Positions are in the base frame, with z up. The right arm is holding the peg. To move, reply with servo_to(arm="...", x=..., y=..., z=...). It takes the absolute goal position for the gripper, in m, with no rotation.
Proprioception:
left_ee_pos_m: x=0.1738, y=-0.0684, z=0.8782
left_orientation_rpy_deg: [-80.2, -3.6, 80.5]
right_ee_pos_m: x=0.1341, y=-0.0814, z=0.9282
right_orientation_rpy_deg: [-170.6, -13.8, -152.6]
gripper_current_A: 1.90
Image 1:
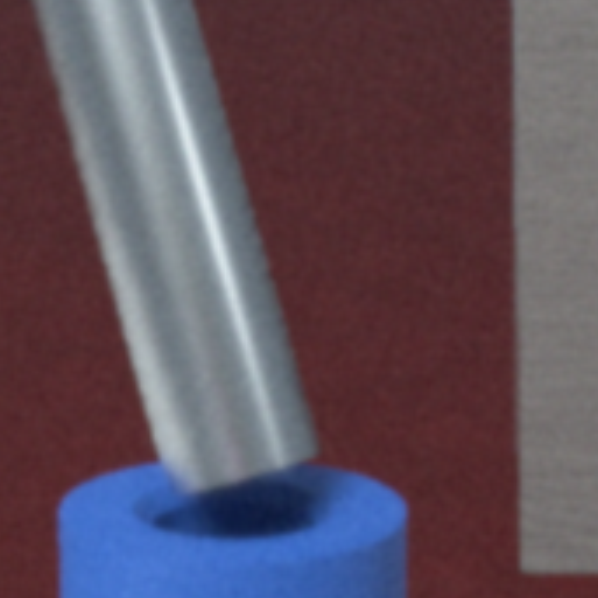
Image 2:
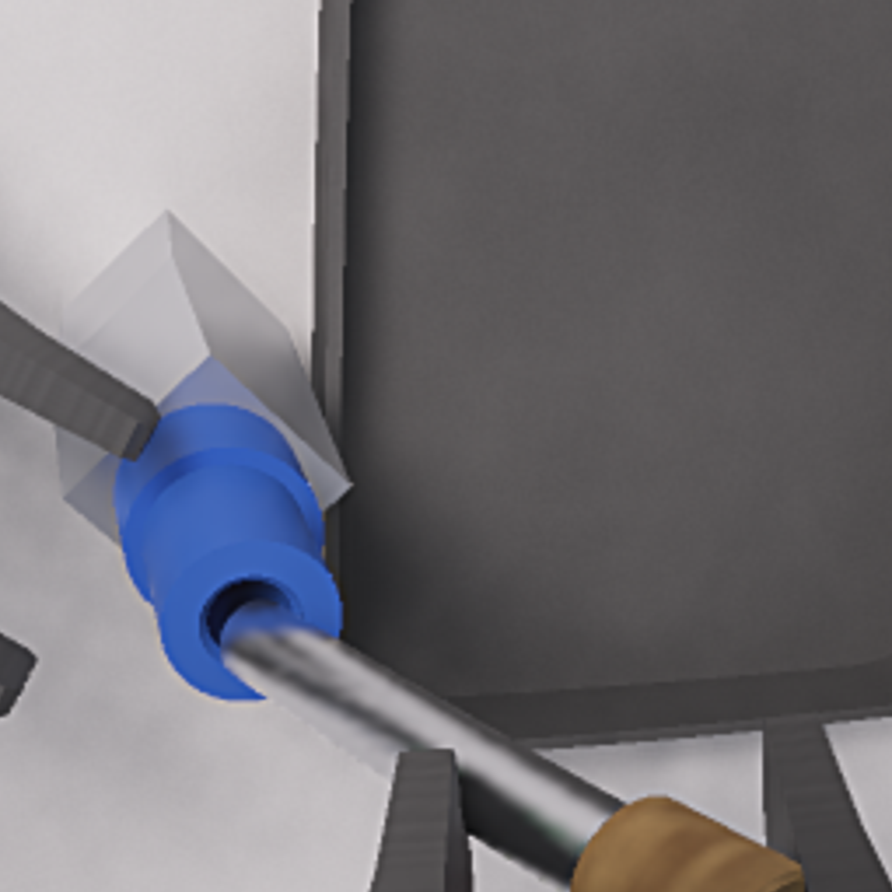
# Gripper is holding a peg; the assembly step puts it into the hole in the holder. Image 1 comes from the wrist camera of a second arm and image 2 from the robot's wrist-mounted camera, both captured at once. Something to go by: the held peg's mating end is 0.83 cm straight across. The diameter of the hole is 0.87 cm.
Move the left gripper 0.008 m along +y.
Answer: servo_to(arm="left", x=0.1738, y=-0.0604, z=0.8782)
